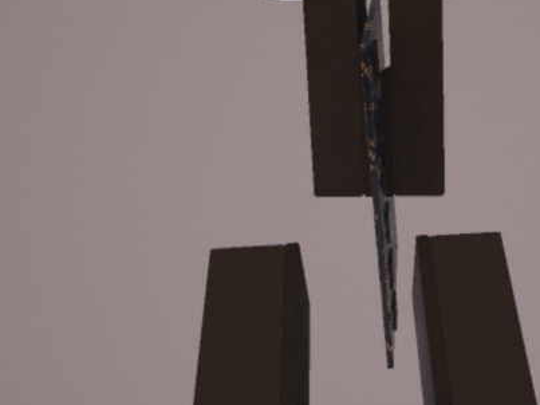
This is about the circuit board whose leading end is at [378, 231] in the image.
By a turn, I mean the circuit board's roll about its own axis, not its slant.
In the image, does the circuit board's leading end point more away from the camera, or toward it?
toward
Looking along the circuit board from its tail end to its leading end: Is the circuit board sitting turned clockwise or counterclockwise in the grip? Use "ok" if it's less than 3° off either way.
ok
